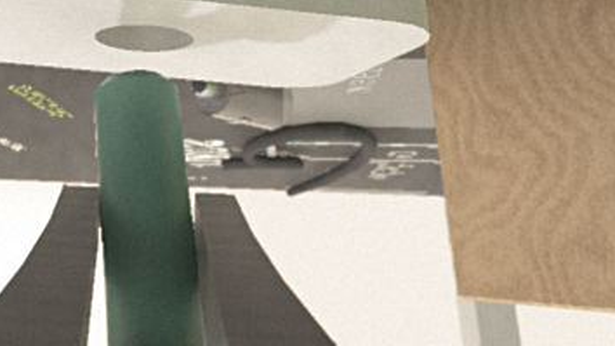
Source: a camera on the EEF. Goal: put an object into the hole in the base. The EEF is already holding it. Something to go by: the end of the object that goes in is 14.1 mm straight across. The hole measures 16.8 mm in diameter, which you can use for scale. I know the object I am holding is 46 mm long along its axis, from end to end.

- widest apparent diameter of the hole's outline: 99 px
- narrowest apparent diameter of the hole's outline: 27 px
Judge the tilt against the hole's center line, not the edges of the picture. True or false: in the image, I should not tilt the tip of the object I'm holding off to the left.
True
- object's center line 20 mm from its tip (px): (145, 206)
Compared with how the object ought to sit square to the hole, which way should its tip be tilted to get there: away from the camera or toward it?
Toward it
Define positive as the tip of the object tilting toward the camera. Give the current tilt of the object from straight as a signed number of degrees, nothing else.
-9
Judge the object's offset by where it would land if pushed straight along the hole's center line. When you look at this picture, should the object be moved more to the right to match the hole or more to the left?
right
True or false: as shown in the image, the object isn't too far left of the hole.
False
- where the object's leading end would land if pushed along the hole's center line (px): (136, 44)
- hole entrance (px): (143, 39)
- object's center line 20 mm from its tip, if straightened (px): (130, 209)
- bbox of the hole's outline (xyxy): [94, 24, 193, 51]
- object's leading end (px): (134, 81)
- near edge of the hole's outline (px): (144, 24)
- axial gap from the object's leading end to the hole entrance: 6.4 mm
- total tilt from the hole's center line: 11°
